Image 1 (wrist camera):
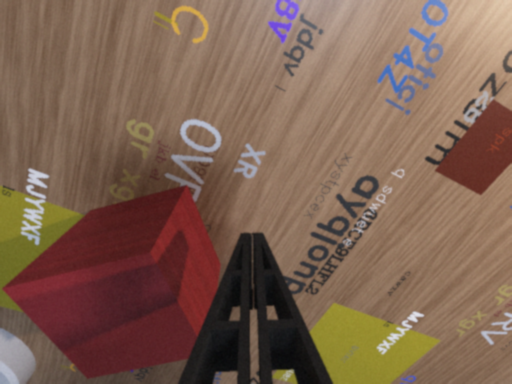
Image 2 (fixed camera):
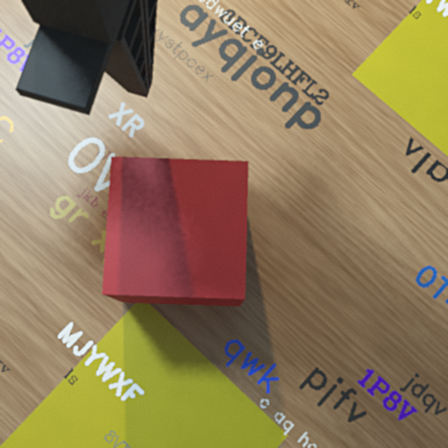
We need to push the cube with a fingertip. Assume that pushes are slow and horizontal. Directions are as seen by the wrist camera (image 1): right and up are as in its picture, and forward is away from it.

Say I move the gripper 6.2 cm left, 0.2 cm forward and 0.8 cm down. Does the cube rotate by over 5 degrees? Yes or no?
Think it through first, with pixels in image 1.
The push goes from [252, 242] to [98, 260].
In image 1, it goes mostly left.
The center of mass is at [141, 273]. Projected to the push's height, it's at [120, 312].
The push's line passes above the center of mass.
Pushing left, above the center of mass, turns it counterclockwise.
Answer: Yes

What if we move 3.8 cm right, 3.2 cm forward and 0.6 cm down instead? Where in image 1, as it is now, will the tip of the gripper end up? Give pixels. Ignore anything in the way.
[326, 242]
